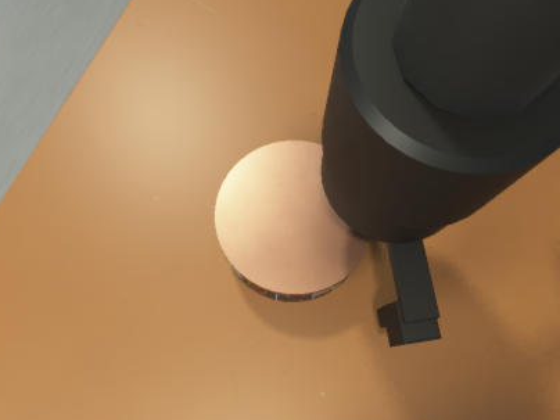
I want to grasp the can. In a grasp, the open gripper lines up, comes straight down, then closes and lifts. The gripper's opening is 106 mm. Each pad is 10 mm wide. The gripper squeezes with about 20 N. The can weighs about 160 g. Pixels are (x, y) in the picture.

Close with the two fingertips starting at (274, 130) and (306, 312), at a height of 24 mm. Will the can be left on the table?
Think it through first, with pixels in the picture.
Way in: clear.
The fingers overlap it by 11 mm from their tips.
Width at the pads: 84 mm
Once gripped, the pads press on it head-on.
Weight: about 160 g
Center of mass: (293, 223), 2 mm horizontally from the middle of where it's gripped
The pads can hold that.
Answer: No
